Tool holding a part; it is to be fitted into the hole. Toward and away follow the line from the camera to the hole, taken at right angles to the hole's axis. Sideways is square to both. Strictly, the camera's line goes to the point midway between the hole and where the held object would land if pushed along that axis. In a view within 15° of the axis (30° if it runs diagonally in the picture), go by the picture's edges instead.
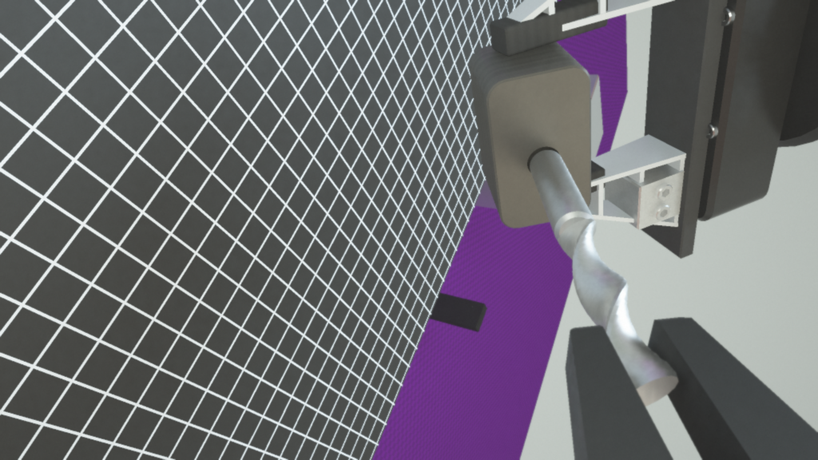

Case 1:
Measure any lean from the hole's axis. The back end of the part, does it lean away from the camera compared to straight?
No
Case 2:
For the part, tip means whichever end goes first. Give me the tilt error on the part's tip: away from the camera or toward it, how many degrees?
Away from the camera, 7.0°
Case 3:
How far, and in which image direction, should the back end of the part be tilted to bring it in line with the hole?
2.5° to the right
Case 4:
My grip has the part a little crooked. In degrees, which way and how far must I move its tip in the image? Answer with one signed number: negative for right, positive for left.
2.5°
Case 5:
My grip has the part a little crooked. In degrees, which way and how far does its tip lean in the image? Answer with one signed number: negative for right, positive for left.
-2.5°
